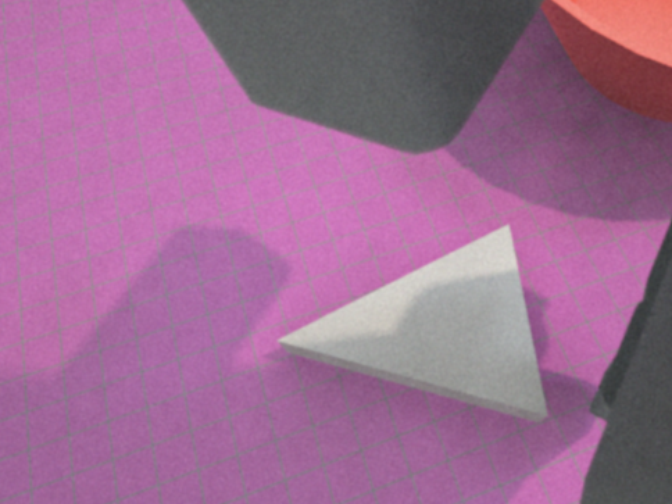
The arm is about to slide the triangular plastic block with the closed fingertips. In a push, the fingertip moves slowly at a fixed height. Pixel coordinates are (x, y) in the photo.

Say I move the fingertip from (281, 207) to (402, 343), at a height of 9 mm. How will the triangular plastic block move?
It slides, and turns counterclockwise by about 30° (seen from above).
